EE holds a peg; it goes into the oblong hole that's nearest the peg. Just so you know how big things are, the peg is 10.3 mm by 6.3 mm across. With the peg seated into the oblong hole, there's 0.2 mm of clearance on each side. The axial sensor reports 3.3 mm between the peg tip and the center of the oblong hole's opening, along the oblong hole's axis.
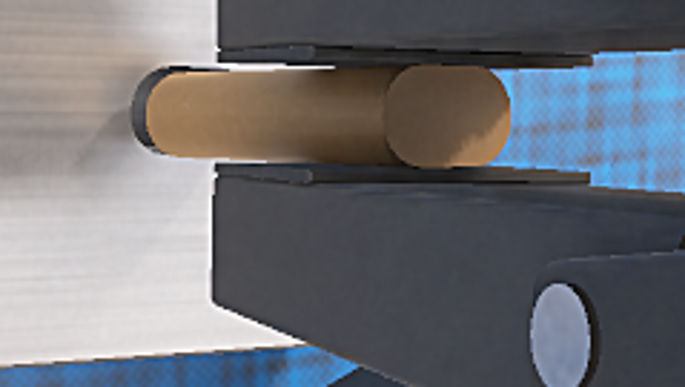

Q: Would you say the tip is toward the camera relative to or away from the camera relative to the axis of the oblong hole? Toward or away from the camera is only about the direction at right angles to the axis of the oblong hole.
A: Toward
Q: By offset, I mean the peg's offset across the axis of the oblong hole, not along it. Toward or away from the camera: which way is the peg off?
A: Toward the camera
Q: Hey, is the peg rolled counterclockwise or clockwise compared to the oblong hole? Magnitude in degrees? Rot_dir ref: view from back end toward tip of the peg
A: 0.0°
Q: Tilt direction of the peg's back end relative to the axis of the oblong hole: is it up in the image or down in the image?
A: Up
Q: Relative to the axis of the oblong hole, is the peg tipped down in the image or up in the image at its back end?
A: Up
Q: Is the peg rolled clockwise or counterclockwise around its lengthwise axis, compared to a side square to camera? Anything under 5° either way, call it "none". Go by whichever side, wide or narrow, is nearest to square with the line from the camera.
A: none
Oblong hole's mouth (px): [191, 110]
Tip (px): [205, 115]
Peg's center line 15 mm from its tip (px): [323, 115]
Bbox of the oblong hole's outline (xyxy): [130, 66, 250, 154]
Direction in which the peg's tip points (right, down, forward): [-0.53, -0.03, 0.85]
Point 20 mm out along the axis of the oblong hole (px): [346, 147]
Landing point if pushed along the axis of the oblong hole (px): [182, 109]
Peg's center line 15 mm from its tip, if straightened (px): [321, 143]
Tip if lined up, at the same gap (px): [214, 116]
